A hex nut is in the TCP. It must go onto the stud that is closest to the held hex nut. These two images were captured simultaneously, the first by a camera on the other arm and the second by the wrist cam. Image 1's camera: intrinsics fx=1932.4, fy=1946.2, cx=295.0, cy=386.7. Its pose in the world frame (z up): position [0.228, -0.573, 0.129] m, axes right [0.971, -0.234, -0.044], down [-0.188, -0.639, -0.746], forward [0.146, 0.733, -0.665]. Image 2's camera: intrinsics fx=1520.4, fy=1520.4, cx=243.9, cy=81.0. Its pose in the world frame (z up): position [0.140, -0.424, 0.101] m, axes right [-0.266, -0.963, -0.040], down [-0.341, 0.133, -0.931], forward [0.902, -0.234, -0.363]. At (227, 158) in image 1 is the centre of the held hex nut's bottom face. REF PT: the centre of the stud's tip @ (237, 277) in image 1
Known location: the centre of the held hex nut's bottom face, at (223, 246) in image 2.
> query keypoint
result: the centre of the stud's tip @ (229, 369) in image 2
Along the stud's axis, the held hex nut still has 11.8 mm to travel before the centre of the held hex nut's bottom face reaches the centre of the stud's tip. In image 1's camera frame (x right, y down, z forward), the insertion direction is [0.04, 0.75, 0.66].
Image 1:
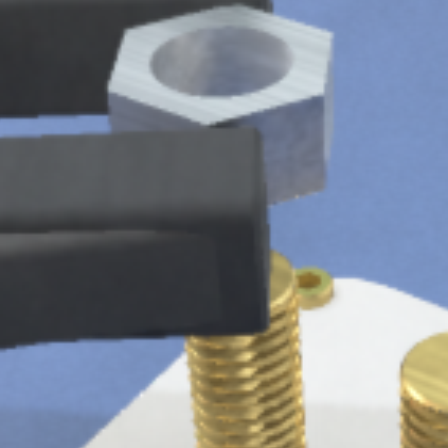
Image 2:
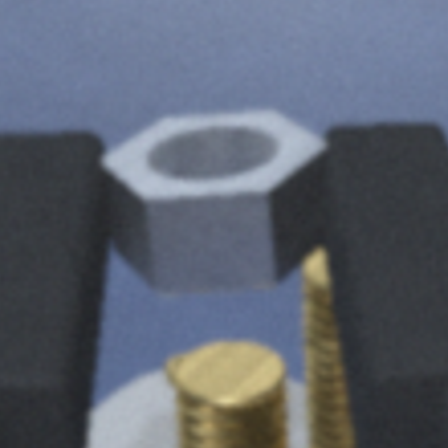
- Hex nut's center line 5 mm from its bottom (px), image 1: (224, 101)
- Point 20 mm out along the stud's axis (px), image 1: (220, 67)
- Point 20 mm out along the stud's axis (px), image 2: (219, 155)
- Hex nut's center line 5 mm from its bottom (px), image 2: (217, 191)
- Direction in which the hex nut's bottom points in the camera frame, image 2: [0.10, 0.93, 0.35]
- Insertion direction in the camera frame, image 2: [0.04, 0.93, 0.36]
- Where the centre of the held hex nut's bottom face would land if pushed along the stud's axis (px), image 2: (229, 369)
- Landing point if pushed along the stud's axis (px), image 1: (237, 277)
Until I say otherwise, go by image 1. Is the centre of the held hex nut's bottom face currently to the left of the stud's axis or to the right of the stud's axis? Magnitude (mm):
0 mm
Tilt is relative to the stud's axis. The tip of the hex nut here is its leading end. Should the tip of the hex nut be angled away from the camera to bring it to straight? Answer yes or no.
yes
